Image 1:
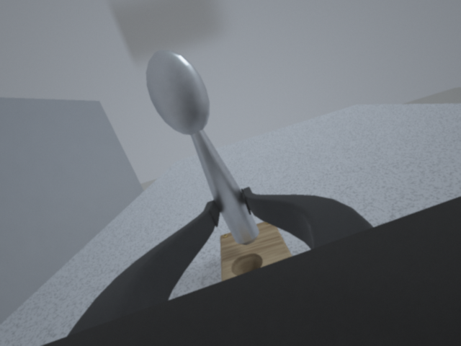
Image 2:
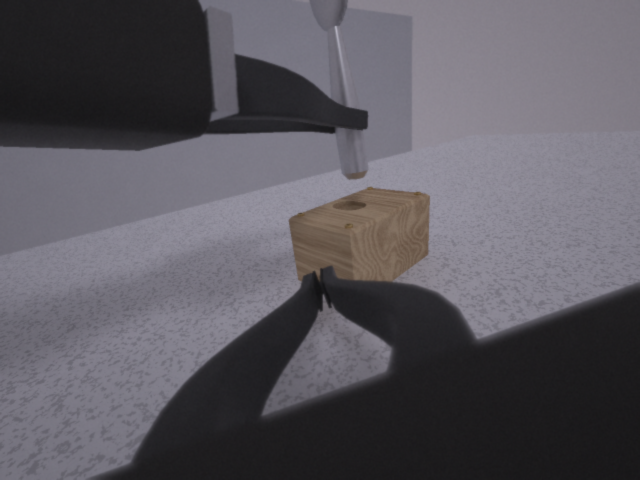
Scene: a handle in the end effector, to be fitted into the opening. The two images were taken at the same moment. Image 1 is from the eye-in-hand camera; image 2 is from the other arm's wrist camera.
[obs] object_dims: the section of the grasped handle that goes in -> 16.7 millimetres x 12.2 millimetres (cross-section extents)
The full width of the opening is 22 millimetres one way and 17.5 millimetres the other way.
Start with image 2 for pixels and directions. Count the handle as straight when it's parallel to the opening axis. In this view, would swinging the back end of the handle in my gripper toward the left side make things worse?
Yes
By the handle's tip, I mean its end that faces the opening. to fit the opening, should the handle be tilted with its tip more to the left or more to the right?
left
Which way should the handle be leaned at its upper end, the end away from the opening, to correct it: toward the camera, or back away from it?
Toward the camera
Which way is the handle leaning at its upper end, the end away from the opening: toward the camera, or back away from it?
Back away from it
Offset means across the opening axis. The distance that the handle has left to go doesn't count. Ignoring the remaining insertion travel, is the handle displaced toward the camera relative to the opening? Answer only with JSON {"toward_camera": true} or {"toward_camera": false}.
{"toward_camera": true}
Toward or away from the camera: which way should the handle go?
Away from the camera
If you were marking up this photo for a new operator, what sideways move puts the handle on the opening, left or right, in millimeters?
Left, 5 mm
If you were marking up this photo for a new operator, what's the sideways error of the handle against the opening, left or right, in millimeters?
Right, 5 mm
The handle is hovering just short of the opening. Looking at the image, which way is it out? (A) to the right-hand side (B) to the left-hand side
A
